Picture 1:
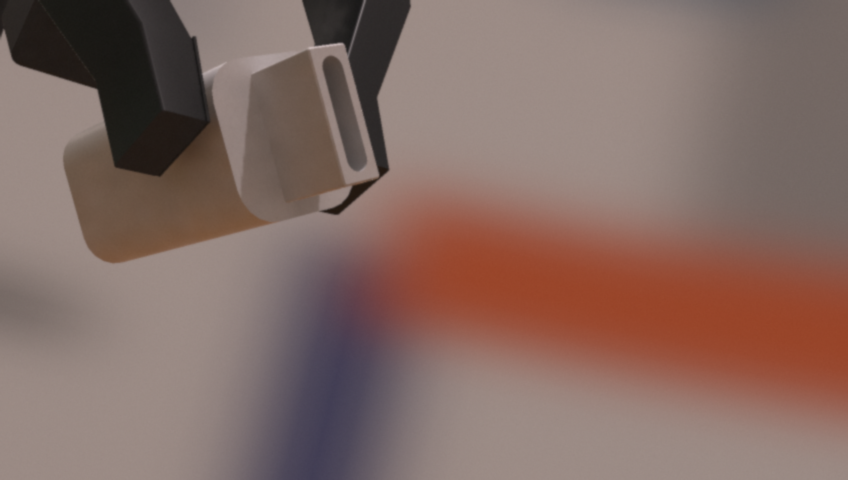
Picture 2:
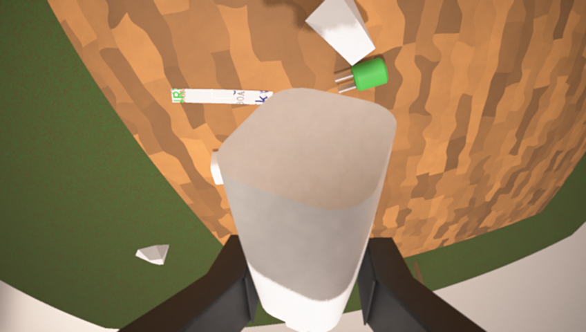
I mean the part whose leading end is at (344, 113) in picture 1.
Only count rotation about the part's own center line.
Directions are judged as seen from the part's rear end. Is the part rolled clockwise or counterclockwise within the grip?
clockwise

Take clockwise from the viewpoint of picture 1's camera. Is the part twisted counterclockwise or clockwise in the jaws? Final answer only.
counterclockwise
